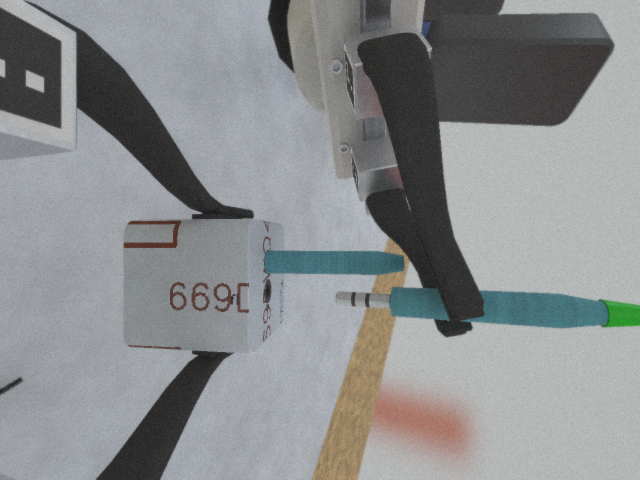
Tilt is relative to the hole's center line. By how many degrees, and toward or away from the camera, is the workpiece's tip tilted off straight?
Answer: 12 degrees, away from the camera.

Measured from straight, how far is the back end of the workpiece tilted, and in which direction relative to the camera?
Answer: 12°, toward the camera

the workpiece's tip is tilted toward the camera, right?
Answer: no

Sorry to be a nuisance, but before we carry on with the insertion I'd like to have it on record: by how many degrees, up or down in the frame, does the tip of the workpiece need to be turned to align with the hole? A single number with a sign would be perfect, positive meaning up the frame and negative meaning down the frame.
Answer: -2°

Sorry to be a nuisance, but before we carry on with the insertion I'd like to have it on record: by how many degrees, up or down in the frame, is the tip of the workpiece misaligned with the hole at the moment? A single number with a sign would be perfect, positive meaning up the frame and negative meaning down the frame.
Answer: +2°

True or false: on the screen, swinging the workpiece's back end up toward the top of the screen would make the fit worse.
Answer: False

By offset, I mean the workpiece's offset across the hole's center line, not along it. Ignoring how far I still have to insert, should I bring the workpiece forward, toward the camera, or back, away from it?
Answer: I should bring it back.

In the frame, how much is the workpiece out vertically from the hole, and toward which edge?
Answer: 1.5 mm, toward the bottom edge

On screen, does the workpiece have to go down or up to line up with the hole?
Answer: Up
